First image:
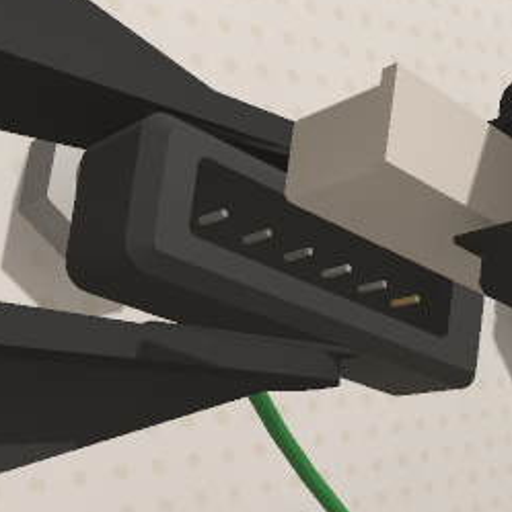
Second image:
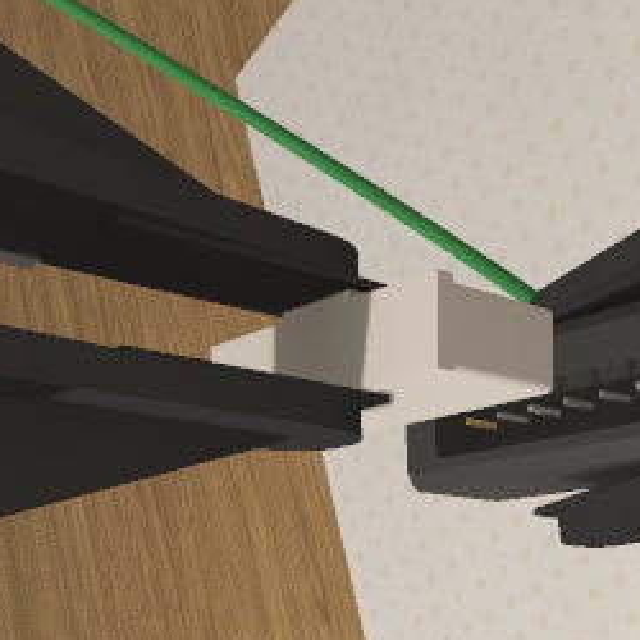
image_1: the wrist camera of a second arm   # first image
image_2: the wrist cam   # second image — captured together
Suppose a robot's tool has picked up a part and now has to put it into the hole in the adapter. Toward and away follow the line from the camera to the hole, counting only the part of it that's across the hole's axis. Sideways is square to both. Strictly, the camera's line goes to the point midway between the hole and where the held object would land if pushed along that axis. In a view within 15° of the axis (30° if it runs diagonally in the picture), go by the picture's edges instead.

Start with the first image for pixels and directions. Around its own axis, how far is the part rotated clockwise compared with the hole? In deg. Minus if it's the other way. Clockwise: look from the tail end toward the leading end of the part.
0
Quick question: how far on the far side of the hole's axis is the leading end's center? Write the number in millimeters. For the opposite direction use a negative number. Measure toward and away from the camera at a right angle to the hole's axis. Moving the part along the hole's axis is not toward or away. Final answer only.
0.0
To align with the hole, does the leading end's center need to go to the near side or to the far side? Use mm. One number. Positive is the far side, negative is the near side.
0.0
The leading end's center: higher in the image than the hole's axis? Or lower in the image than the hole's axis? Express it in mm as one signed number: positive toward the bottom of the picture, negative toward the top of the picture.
0.0
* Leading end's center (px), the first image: [430, 232]
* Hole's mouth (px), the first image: [337, 257]
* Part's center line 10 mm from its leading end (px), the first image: [496, 214]
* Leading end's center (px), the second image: [433, 381]
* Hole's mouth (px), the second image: [538, 402]
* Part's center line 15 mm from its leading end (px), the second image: [321, 358]
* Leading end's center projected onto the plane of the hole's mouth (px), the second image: [538, 402]
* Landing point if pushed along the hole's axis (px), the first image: [337, 257]
